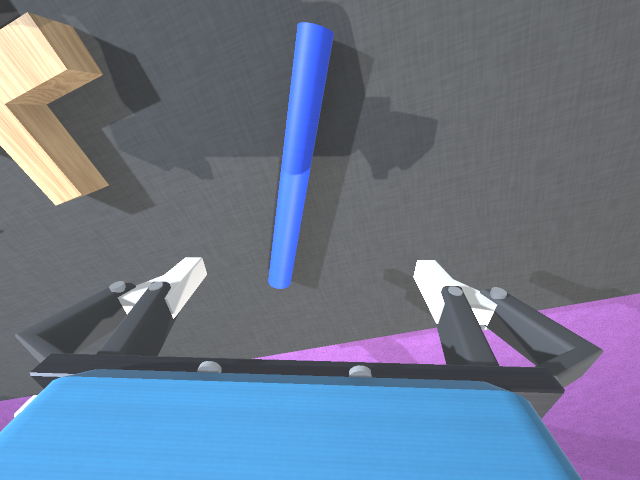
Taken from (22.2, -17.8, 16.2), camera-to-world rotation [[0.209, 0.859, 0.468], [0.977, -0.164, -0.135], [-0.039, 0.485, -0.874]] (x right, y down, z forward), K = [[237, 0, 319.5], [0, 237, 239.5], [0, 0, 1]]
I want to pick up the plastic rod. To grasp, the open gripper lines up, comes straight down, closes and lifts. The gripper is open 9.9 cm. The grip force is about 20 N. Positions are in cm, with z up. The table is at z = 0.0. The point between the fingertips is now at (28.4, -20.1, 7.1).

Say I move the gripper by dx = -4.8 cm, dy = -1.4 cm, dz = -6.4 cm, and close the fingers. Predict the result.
It's held firmly, and lifts cleanly.

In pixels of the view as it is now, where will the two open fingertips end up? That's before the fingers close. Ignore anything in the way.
(199, 149) and (357, 148)

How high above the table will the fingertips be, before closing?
0.7 cm

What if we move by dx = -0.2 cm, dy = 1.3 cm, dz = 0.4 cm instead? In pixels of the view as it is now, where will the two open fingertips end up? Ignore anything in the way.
(224, 263) and (448, 266)

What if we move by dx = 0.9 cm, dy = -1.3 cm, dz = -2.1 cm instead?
(207, 260) and (379, 262)

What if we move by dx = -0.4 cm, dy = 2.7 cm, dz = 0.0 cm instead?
(255, 249) and (479, 251)

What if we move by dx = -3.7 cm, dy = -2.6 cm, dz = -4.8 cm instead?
(176, 176) and (342, 175)
